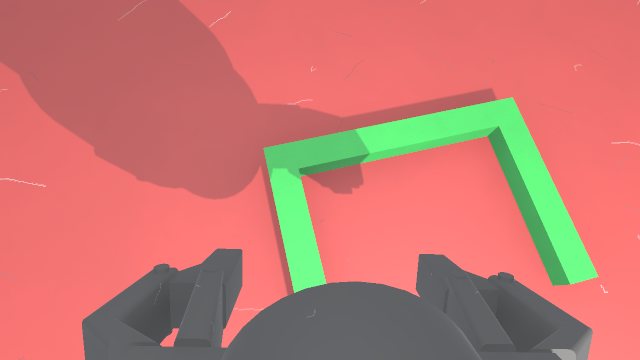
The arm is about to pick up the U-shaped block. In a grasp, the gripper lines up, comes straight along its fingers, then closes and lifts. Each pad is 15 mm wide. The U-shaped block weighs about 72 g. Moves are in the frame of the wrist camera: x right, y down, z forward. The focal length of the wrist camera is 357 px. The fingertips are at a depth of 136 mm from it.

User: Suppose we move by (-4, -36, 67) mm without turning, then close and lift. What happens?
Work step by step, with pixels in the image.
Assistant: Open fingertips: (261, 174) and (378, 178)
Their height above the table: 9 mm
Way in: clear.
The fingers overlap it by 10 mm from their tips.
Width at the pads: 25 mm
Once gripped, the pads press on it about 10° from head-on.
Weight: about 72 g
Center of mass: (410, 185)
The pads can hold that.
Answer: It's held firmly, and lifts cleanly.
